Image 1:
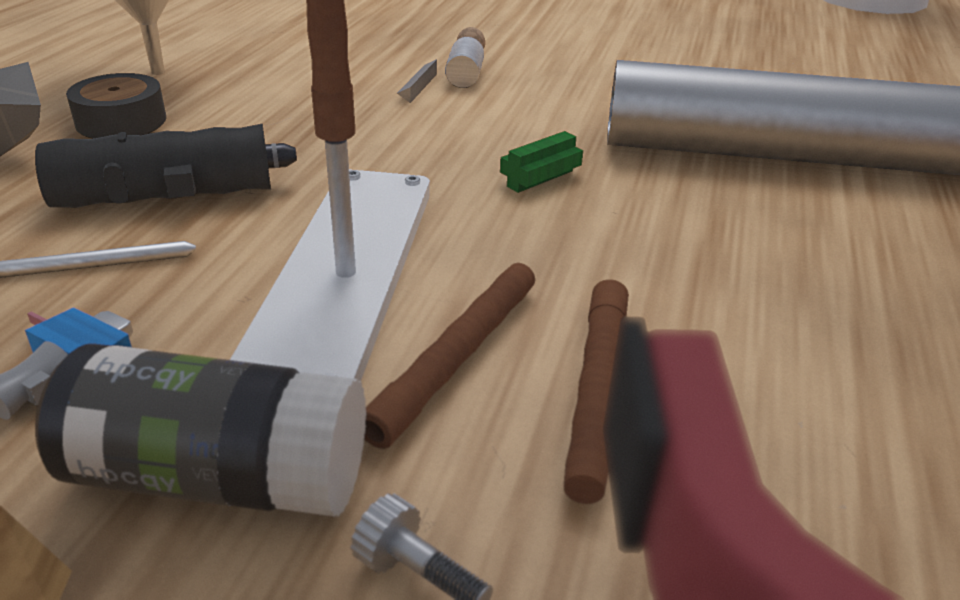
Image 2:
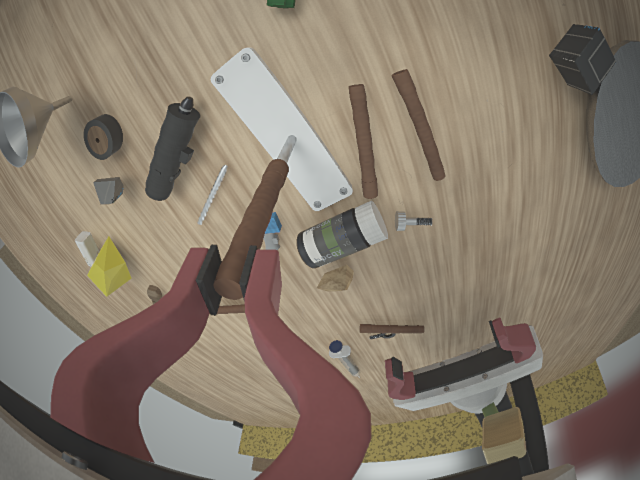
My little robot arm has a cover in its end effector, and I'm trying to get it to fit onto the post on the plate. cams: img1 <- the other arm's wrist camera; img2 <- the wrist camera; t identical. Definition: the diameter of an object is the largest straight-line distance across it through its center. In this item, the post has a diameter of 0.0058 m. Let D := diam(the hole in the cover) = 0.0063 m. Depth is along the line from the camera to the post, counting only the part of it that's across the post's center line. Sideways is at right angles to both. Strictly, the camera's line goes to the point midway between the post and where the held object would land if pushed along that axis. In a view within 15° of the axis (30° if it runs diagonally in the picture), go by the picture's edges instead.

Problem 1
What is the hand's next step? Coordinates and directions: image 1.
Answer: It's lined up and straight, so slide it straight on.

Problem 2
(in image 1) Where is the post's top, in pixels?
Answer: (335, 139)

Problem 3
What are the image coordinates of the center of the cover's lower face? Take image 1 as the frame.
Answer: (335, 133)

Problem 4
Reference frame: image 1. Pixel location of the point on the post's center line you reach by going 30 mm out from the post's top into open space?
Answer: (326, 23)

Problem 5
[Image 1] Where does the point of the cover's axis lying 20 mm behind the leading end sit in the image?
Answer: (329, 57)

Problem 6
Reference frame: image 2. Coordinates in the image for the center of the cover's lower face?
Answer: (278, 168)

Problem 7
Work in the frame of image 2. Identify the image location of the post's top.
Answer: (279, 166)

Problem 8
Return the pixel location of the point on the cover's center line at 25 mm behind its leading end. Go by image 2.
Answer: (266, 194)

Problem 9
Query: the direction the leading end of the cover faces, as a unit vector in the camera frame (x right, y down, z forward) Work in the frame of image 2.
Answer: [0.08, -0.65, 0.76]

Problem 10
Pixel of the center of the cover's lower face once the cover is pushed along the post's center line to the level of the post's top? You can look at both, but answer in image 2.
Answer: (279, 166)

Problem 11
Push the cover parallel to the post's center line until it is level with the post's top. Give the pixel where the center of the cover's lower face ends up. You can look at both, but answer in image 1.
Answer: (336, 139)
